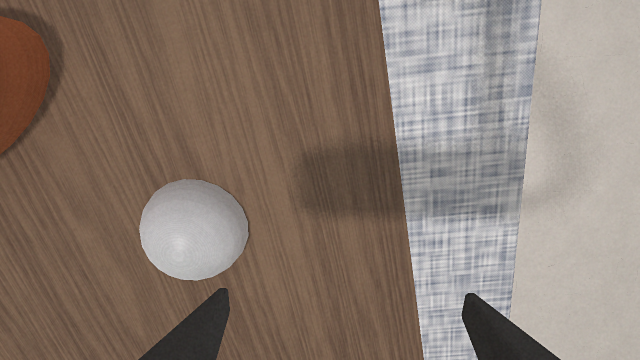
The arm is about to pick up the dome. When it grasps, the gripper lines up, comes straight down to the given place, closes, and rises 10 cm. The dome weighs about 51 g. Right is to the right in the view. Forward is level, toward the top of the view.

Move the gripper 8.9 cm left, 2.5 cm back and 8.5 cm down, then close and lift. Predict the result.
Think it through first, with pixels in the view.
Open fingertips: [126, 239] and [272, 242]
Their height above the table: 1.2 cm
Way in: clear.
The fingers overlap it by 2.2 cm from their tips.
Width at the pads: 6.4 cm
Once gripped, the pads press on it about 20° from head-on.
Weight: about 51 g
Center of mass: [190, 237], 0.3 cm horizontally from the middle of where it's gripped
The pads can hold that.
Answer: It's held firmly, and lifts cleanly.

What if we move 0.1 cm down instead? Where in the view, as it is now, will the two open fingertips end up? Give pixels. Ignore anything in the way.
[229, 297] and [462, 302]
